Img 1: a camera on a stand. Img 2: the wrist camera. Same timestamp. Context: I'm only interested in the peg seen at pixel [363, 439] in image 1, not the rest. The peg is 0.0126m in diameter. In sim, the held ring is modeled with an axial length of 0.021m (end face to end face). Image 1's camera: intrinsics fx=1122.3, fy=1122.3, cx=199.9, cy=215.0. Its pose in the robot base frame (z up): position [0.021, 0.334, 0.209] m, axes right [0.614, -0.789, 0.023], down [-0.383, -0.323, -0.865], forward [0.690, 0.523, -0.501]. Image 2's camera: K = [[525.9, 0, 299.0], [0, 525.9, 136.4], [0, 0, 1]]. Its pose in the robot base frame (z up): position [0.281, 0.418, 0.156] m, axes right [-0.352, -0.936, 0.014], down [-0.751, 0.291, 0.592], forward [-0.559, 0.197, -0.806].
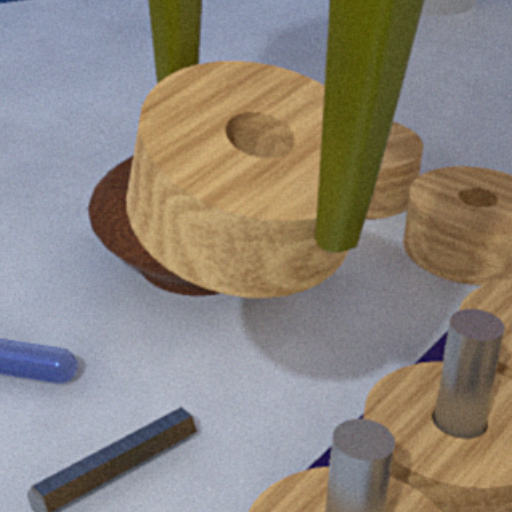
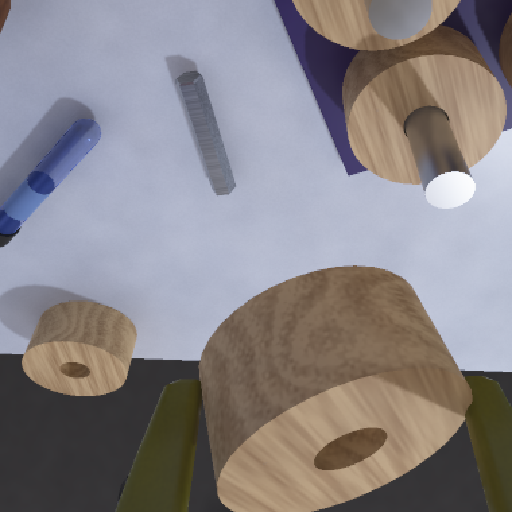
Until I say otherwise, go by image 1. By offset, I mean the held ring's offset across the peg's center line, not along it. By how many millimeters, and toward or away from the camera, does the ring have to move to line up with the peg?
22.9 mm toward the camera.
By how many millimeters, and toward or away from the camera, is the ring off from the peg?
22.9 mm away from the camera.
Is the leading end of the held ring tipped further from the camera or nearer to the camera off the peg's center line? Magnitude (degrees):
further, 13°
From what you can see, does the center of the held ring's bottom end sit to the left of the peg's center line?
yes
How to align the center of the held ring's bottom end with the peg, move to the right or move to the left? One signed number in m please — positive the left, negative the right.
-0.0291
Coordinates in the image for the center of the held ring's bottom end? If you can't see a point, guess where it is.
[239, 212]
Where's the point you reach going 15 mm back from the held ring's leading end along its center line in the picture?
[254, 158]
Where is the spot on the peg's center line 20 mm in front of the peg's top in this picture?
[373, 360]
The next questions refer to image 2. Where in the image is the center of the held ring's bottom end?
[313, 344]
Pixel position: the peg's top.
[450, 190]
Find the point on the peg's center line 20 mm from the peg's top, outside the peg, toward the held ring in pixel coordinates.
[471, 250]
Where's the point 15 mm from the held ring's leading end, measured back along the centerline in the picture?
[338, 415]
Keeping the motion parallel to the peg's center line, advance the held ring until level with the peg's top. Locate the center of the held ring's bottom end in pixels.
[308, 215]
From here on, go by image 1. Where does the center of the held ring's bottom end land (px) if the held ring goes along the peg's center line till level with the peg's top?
[233, 357]
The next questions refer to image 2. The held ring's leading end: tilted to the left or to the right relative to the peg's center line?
left
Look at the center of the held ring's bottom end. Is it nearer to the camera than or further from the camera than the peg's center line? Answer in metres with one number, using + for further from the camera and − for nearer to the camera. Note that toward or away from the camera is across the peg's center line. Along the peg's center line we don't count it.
0.0000
